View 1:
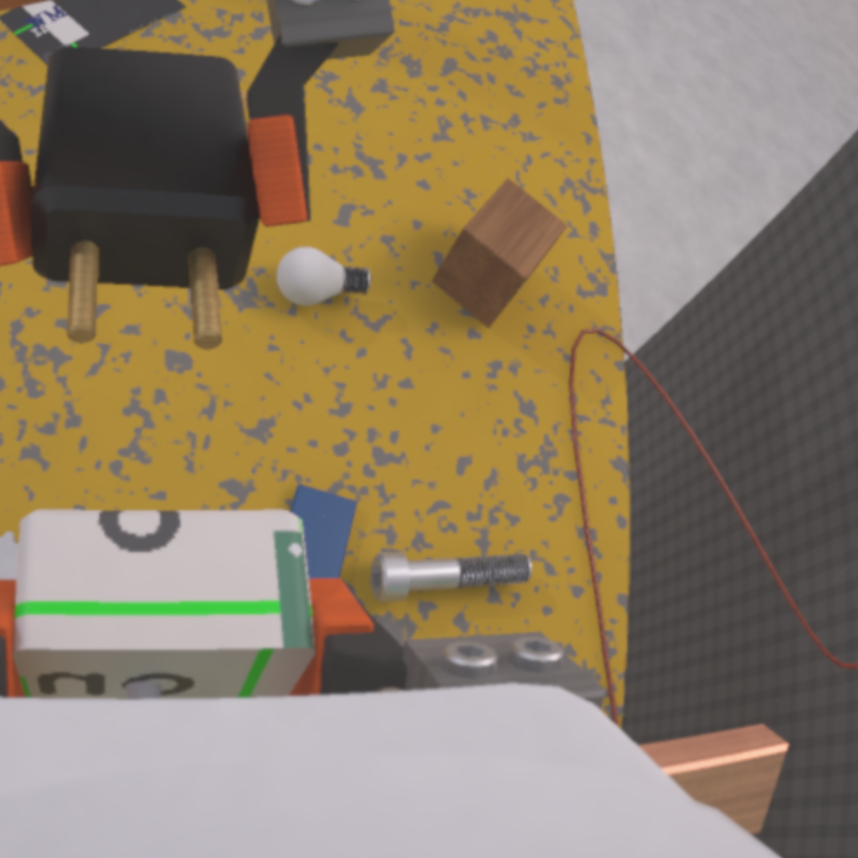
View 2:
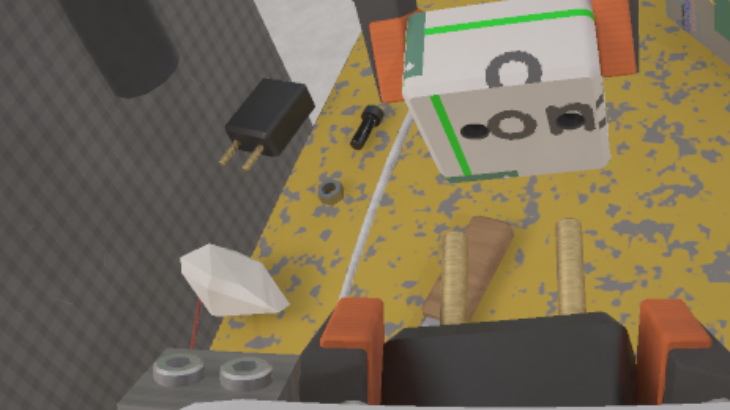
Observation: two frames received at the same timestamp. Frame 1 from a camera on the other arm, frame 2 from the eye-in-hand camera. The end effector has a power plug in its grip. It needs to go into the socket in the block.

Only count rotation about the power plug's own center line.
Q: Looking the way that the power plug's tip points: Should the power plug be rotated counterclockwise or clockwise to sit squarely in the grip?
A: clockwise
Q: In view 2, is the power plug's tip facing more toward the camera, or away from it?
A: away
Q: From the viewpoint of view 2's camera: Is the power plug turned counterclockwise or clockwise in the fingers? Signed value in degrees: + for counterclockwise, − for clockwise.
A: 16
